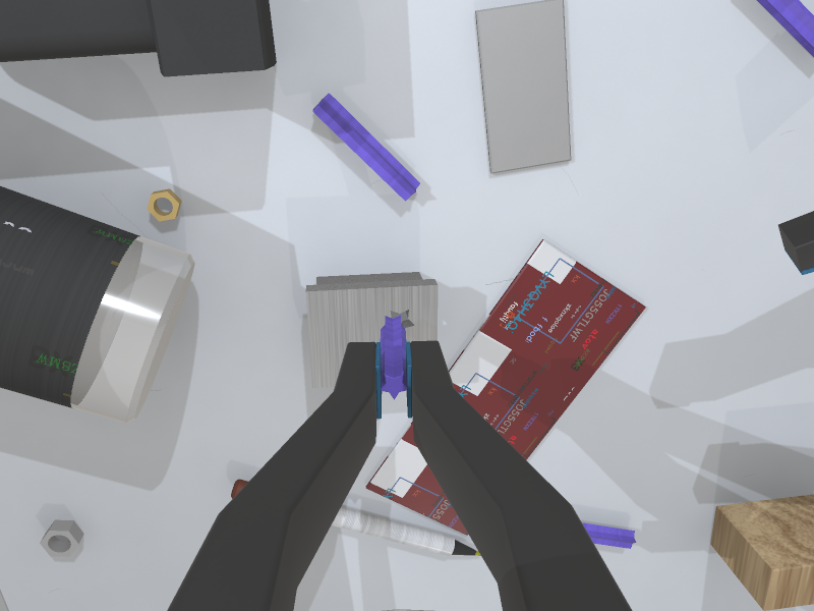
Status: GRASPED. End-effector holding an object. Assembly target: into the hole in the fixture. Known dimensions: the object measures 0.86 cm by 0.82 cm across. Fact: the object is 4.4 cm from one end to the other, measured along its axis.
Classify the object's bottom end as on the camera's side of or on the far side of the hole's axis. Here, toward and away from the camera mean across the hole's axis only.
Camera's side
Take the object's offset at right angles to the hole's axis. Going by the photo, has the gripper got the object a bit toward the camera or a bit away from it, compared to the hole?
A bit toward the camera, 3.0 mm.
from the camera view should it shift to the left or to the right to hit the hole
to the right
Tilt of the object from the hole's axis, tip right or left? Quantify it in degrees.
6 degrees right
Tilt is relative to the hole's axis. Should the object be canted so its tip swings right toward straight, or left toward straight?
Left
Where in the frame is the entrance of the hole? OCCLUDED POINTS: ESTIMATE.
[399, 321]
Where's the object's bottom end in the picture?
[393, 325]
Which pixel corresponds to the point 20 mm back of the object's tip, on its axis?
[393, 349]
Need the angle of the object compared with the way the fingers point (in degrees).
0
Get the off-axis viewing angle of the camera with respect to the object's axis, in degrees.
23
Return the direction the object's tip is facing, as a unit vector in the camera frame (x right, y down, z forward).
[-0.03, -0.36, 0.93]
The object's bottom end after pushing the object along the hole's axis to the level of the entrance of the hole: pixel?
[390, 316]
